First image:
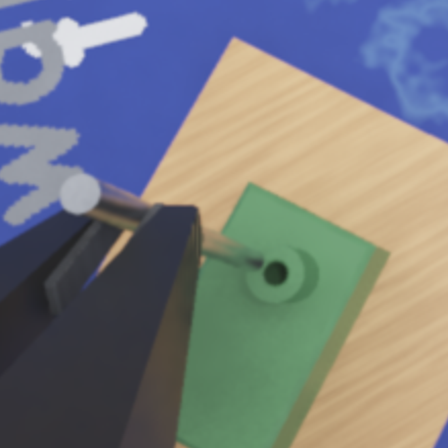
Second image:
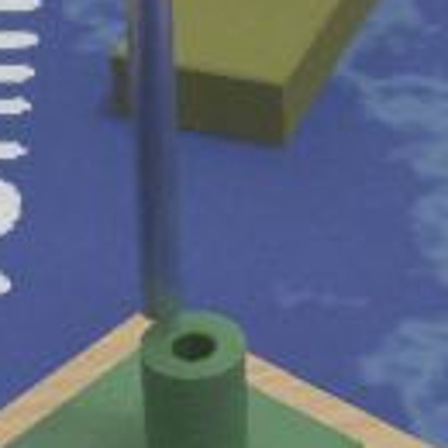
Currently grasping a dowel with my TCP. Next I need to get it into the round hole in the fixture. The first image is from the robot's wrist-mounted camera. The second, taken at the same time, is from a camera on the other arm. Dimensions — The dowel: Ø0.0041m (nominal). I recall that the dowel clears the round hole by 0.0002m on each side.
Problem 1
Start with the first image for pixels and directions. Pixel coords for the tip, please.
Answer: (252, 260)
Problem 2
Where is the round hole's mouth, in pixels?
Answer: (275, 273)
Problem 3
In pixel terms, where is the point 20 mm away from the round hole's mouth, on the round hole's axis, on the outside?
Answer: (244, 270)
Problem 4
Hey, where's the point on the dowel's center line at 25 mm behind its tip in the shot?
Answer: (208, 243)
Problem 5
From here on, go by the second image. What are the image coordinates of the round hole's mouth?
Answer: (192, 344)
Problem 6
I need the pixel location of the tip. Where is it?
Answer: (161, 310)
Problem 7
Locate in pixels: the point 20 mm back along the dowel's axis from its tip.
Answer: (154, 128)
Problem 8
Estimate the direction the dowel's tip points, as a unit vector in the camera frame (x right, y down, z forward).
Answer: [-0.02, 0.80, 0.59]
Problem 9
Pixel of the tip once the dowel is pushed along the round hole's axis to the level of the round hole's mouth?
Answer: (162, 325)
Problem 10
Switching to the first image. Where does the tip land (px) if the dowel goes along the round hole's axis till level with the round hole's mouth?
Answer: (255, 261)
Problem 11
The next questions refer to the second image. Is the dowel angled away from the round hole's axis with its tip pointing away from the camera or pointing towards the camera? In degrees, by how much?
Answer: 3° towards
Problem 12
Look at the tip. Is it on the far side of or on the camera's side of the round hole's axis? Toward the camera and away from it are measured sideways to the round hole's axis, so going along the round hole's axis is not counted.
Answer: Far side
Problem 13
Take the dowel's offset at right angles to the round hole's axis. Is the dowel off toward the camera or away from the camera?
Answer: away from the camera
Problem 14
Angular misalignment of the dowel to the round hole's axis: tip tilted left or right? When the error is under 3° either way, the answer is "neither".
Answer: neither
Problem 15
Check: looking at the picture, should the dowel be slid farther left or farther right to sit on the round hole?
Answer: Farther right
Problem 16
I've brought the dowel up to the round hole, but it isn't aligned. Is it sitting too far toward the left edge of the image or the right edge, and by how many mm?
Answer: The left edge, 2.8 mm
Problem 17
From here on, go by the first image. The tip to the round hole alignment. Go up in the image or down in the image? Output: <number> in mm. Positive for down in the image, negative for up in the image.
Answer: 2.2
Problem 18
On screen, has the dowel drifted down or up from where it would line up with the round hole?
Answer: Up
